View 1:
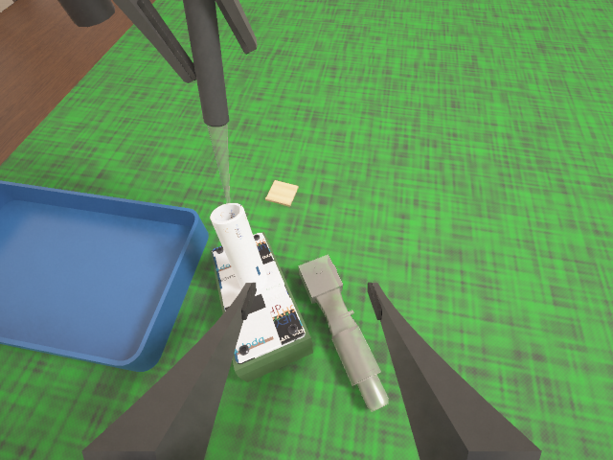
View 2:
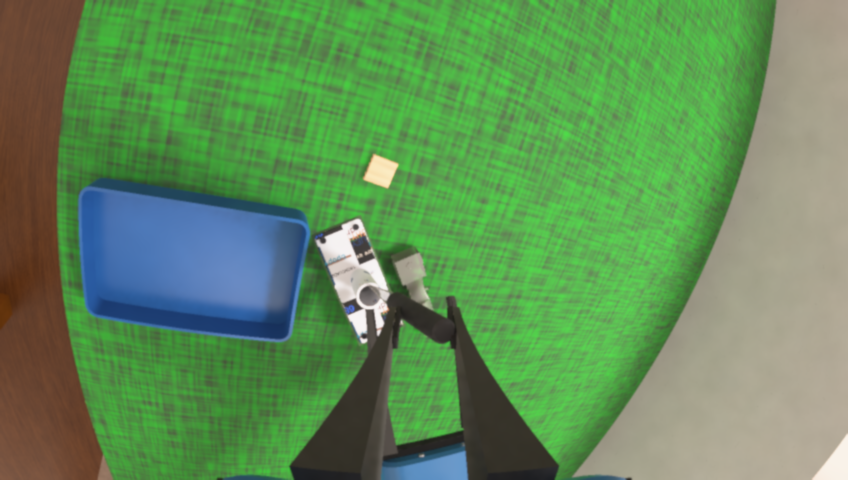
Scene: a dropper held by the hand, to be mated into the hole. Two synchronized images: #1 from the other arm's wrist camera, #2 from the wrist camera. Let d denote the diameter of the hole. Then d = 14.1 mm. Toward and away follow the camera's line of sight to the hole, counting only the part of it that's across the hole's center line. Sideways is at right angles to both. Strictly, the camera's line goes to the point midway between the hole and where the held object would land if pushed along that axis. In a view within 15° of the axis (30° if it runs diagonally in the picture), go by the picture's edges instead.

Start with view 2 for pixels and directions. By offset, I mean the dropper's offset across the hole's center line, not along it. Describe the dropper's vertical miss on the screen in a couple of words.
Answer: Too far up
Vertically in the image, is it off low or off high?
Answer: High
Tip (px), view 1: (228, 202)
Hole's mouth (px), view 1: (226, 212)
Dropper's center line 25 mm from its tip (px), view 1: (222, 161)
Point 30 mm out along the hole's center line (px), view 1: (206, 161)
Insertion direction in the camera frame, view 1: [0.14, 0.75, 0.64]
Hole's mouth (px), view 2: (369, 296)
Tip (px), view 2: (369, 285)
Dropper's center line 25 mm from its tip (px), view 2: (383, 294)
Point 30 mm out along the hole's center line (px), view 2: (376, 308)
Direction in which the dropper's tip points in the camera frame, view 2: [-0.44, -0.09, 0.89]
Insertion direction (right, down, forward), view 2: [-0.26, -0.09, 0.96]
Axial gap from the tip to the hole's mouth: 1.1 mm
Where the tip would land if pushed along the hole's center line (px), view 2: (369, 285)
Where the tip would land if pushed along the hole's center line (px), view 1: (229, 204)
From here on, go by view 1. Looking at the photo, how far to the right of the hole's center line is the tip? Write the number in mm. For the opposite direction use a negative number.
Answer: 2.7
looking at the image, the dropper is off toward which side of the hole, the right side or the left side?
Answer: the right side
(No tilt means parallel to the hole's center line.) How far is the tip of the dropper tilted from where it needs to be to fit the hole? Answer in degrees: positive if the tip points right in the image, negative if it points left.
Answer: -10°
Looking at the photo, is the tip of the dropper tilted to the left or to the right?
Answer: To the left.
